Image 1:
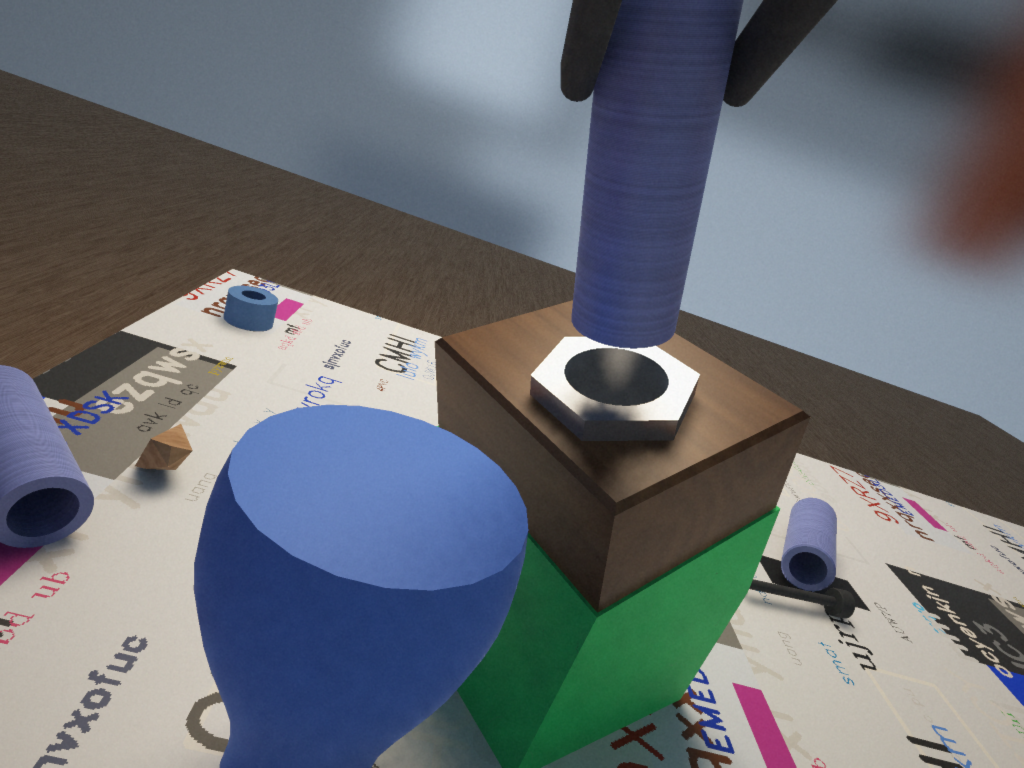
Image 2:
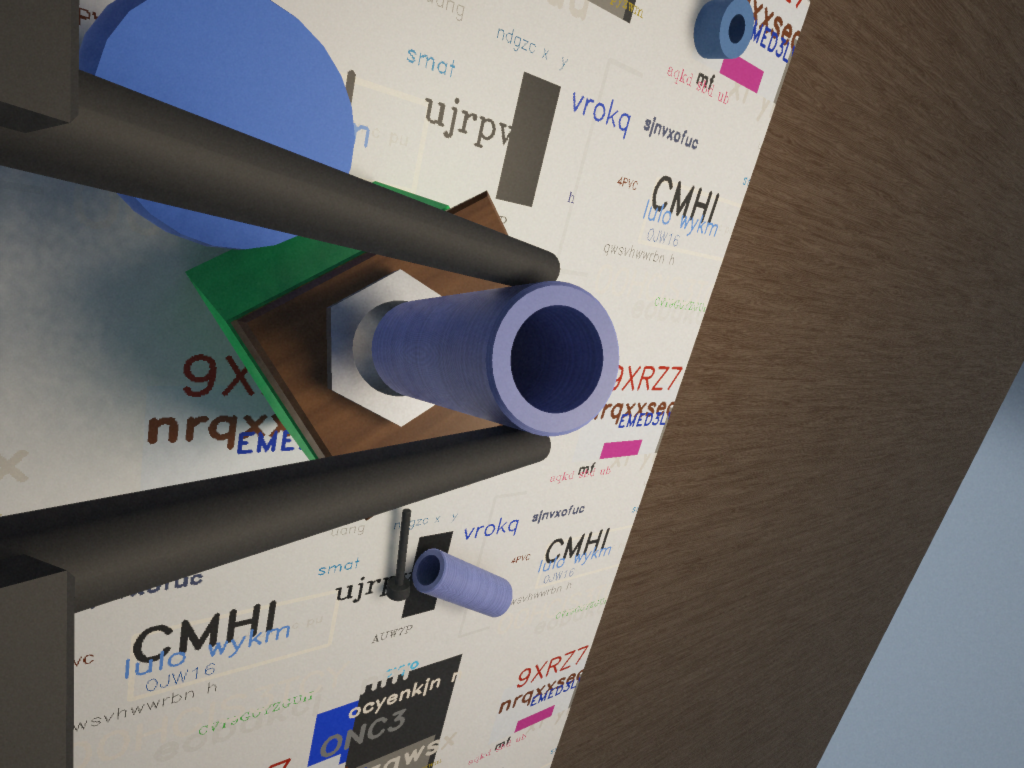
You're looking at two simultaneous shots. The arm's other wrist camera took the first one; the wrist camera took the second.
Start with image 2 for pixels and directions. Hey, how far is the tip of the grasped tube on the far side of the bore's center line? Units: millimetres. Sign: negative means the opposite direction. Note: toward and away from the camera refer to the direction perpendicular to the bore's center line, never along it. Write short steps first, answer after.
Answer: Image 2: tip at [419, 349], bore at [400, 348]
Image 1: tip at [622, 322], bore at [616, 374]
Let g be the gap along the axis, d the offset away from image 2's camera, and s the offset downward in image 2
s ≈ -0.2 mm
In image 2 it looks 5.3 mm out along the axis: 0.29 g + 0.96 d = 5.3
In image 1 it looks 14.3 mm out along the axis: 0.84 g + 0.53 d + 0.11 s = 14.3
Solving: g = 16.8 mm, d = 0.5 mm
Final answer: 0.5
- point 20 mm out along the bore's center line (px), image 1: [625, 312]
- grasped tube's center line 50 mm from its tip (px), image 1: [652, 125]
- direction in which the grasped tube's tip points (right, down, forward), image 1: [-0.03, 0.82, 0.57]
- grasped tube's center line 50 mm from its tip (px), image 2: [495, 354]
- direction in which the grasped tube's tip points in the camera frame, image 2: [-0.46, -0.07, 0.89]
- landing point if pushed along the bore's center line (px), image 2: [402, 348]
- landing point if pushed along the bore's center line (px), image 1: [615, 373]
